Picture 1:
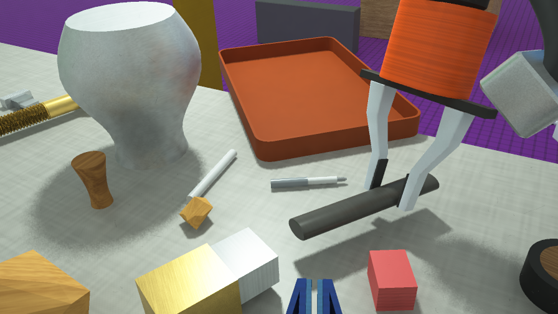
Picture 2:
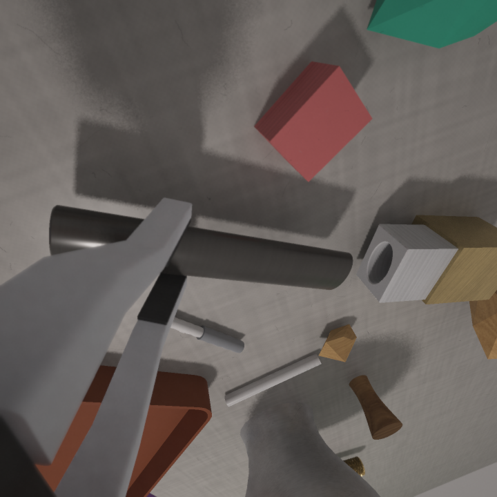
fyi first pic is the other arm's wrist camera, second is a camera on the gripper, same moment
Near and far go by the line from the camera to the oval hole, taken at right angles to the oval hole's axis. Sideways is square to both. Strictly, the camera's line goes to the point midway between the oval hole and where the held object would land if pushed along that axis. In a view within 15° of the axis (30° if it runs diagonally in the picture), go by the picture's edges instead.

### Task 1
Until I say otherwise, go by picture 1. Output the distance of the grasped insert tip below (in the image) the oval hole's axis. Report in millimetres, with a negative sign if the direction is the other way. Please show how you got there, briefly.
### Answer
Tip at (296, 229), oval hole at (264, 253)
Gap along the axis ≈ 26.3 mm
Pushed straight in, it lands at (263, 247)
Its miss has a component of 5.6 px toward the top of the picture
Scale that way ≈ 1.6 px/mm
Offset = 5.6 / 1.6 = 3.5 mm
So: -3.5
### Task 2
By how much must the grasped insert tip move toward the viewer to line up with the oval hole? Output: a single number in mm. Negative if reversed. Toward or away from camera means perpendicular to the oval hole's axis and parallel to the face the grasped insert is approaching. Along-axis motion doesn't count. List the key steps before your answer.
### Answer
Picture 1: tip at (296, 229), oval hole at (264, 253)
Picture 2: tip at (338, 271), oval hole at (378, 263)
Let g be the gap along the axis, d the offset away from picture 1's camera, and s the offset downward in picture 1
s ≈ -3.5 mm
In picture 1 it looks 25.8 mm out along the axis: 0.93 g - 0.37 d = 25.8
In picture 2 it looks 17.6 mm out along the axis: 0.76 g + 0.65 d + 0.03 s = 17.6
Solving: g = 26.3 mm, d = -3.5 mm
So: -3.5
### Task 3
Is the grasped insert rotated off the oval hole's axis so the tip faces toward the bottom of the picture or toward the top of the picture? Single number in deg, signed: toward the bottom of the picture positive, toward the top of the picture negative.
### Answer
-7
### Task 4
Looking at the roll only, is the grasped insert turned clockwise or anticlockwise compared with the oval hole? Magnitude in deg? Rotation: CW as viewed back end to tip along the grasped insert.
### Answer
Clockwise, 14 deg
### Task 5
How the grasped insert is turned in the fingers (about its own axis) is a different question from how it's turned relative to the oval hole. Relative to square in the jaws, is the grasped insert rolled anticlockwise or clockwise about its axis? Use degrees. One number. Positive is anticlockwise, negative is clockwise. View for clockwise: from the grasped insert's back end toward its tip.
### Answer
-11
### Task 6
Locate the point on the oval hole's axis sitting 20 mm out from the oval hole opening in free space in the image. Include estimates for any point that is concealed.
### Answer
(288, 239)
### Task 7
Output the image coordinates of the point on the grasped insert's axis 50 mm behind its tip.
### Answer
(358, 206)
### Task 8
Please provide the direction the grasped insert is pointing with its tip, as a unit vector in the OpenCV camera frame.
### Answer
[-0.89, 0.27, -0.36]
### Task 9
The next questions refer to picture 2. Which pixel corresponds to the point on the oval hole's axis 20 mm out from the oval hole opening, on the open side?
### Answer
(344, 264)
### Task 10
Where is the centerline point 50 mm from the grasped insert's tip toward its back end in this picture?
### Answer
(238, 258)
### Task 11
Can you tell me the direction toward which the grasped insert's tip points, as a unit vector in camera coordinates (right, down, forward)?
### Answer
[0.92, 0.13, 0.38]
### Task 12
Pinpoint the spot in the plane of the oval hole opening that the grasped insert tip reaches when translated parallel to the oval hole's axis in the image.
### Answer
(384, 270)
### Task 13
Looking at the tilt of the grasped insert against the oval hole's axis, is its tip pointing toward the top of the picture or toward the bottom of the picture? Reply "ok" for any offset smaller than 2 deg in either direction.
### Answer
Down
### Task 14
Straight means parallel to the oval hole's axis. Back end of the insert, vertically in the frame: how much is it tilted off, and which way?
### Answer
8°, up
